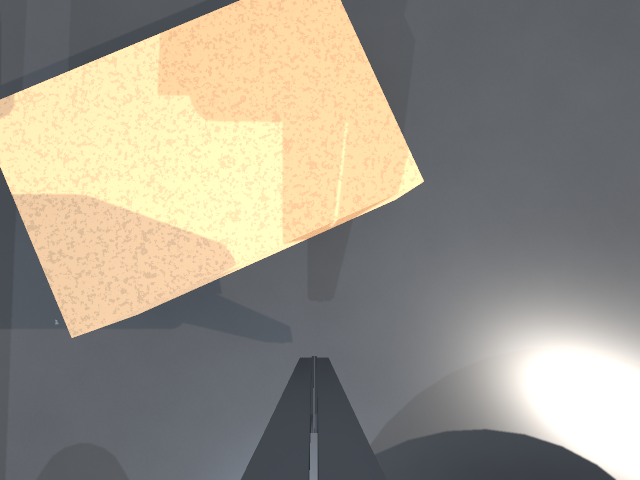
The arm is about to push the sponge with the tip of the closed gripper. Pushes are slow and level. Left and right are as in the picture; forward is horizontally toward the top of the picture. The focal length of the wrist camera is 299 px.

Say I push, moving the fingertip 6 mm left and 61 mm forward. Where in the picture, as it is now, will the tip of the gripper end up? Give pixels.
[298, 188]

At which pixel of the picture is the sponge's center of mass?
[219, 161]

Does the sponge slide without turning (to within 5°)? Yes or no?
No
